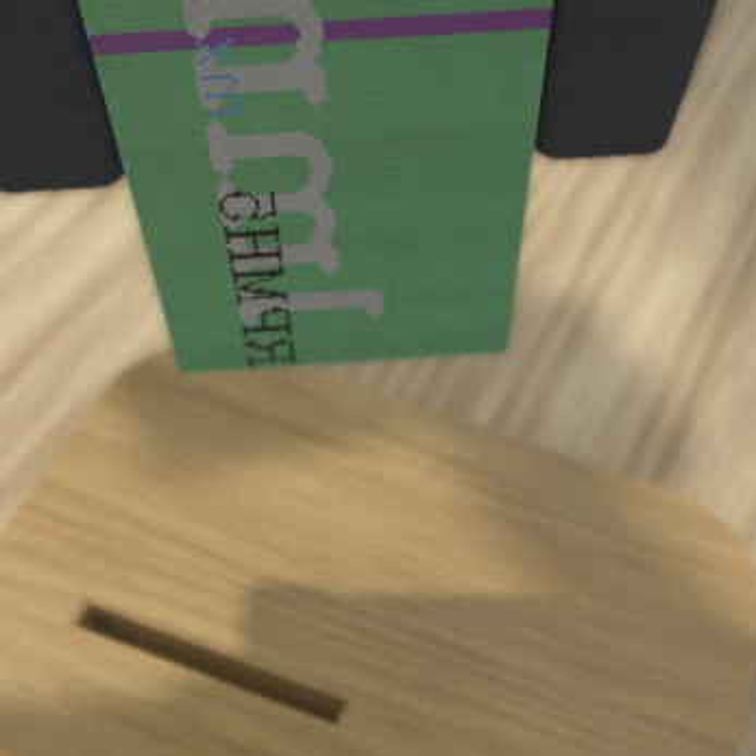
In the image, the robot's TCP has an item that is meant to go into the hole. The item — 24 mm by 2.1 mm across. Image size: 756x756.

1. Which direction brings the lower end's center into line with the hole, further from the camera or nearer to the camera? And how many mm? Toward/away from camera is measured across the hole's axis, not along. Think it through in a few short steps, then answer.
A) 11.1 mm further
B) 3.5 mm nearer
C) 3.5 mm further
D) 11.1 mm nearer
Lower end at [343, 353], hole at [210, 660]
Gap along the axis ≈ 25.4 mm
Pushed straight in, it lands at [326, 557]
Its miss has a component of 104.5 px further from the camera
Scale that way ≈ 9.39 px/mm
Offset = 104.5 / 9.39 = 11.1 mm
=> D

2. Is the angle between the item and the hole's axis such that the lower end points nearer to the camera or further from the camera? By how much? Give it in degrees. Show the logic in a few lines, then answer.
If it were straight, the item would be seen about 46° from end-on
It's seen about 38° from end-on
Its top leans 46 - 38 = 8° nearer to the camera, so its lower end points further from the camera
=> further, 8 degrees

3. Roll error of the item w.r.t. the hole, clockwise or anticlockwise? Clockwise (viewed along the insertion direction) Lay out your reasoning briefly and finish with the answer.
Across its lower end, its midline runs from [179, 363] to [505, 342]
Matched to the hole, that would run from [194, 307] to [497, 401]
So it's rolled about 25° anticlockwise
=> anticlockwise

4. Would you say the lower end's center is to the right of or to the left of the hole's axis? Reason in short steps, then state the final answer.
Lower end at [343, 353], hole at [210, 660]
Gap along the axis ≈ 25.4 mm
Pushed straight in, it lands at [326, 557]
Its miss has a component of 115.0 px to the right
Scale that way ≈ 11.34 px/mm
Offset = 115.0 / 11.34 = 10.1 mm
=> right

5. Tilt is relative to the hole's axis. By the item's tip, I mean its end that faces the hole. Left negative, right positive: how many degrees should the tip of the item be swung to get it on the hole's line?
-6°

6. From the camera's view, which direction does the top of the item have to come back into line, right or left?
Right

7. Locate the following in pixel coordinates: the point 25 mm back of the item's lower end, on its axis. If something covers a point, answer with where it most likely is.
[323, 62]

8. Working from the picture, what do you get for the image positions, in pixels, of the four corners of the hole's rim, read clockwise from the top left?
[89, 600], [347, 698], [336, 721], [75, 622]

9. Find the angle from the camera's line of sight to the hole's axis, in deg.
31 degrees

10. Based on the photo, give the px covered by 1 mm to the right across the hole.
11.8

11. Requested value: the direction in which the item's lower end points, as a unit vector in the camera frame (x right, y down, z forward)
[0.01, 0.40, 0.91]

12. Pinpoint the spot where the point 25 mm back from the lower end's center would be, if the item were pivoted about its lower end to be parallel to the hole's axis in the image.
[369, 23]
